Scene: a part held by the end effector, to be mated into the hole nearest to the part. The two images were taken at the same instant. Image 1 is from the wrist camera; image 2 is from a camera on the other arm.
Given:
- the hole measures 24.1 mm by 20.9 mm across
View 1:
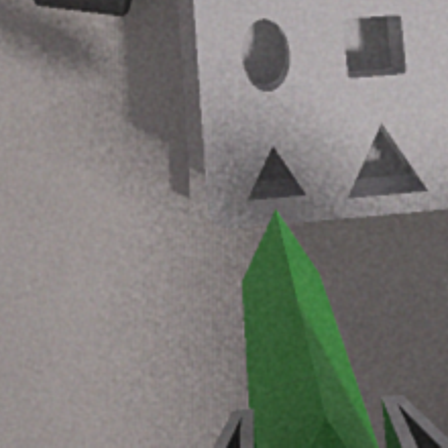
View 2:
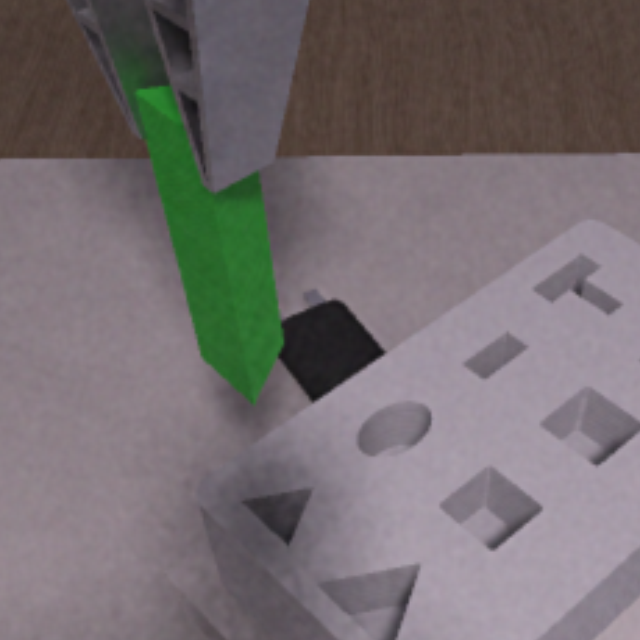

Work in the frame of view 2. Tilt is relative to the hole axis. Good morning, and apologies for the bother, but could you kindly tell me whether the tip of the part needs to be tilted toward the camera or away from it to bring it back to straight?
Toward

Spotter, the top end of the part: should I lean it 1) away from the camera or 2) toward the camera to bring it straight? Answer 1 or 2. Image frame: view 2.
1

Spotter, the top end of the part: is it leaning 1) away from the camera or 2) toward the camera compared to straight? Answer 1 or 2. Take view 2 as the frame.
2

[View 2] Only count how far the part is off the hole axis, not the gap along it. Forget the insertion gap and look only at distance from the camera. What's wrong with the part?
Too far from the camera.

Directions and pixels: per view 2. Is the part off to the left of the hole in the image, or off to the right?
It's off to the left.
